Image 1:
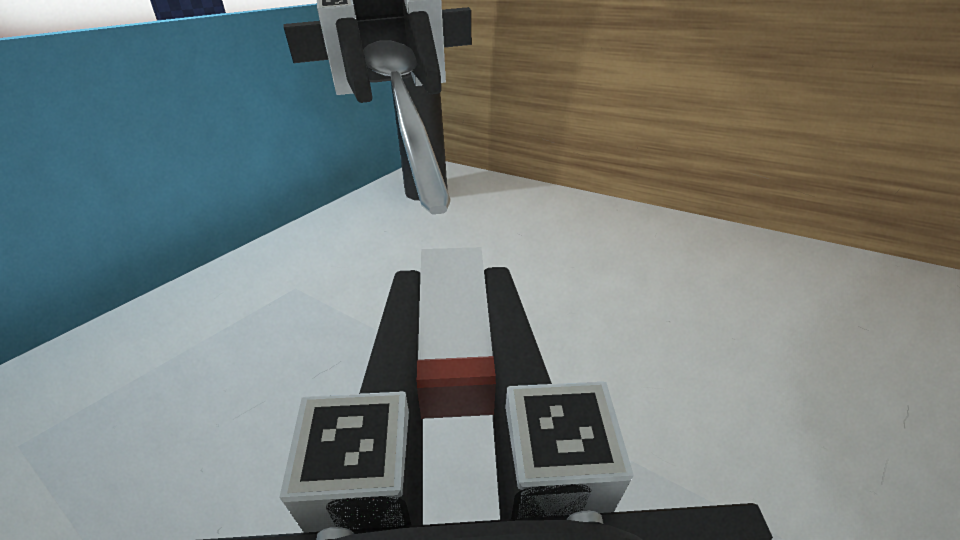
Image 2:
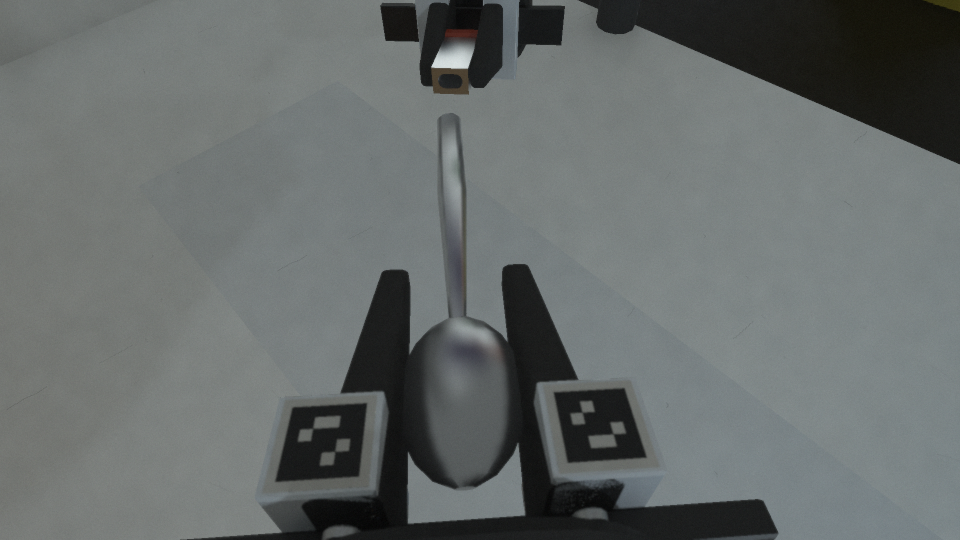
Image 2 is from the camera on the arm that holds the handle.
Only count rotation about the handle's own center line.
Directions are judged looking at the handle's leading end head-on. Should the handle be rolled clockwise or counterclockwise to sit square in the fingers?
Counterclockwise

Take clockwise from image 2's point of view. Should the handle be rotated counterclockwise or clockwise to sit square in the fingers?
Clockwise

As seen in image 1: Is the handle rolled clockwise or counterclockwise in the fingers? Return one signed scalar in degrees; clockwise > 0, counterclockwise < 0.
5.2
